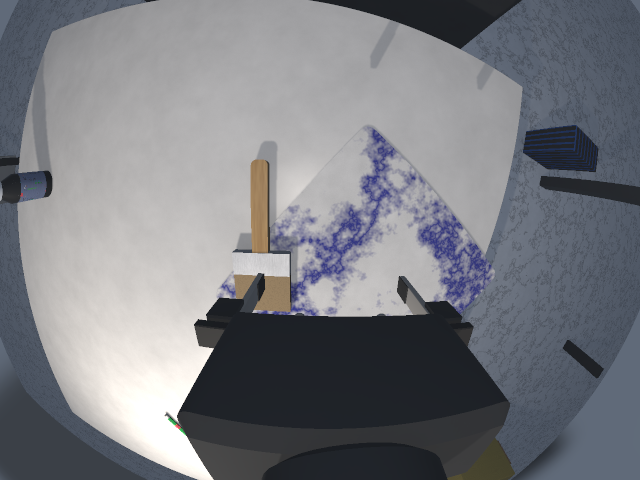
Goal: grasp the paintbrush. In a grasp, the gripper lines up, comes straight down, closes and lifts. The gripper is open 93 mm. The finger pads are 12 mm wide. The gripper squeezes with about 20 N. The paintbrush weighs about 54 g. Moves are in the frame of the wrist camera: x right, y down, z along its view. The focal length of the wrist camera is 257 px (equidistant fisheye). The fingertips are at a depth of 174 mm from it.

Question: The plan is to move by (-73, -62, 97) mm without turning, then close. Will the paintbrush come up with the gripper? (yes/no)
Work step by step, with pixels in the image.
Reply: Open fingertips: (220, 209) and (303, 210)
Their height above the table: 4 mm
Way in: clear.
The fingers overlap it by 8 mm from their tips.
Width at the pads: 17 mm
Once gripped, the pads press on it head-on.
Weight: about 54 g
Center of mass: (261, 257), 54 mm horizontally from the middle of where it's gripped
The pads can hold that.
Answer: yes

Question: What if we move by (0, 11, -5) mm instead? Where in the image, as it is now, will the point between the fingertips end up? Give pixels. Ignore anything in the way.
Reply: (332, 300)

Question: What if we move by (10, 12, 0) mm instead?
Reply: (346, 300)

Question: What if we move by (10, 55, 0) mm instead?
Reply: (344, 356)

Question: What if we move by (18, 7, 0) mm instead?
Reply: (358, 292)

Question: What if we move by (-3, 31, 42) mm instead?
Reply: (326, 310)

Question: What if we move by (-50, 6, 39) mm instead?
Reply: (270, 282)

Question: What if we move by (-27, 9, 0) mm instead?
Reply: (292, 295)

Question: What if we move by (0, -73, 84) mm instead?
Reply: (327, 197)
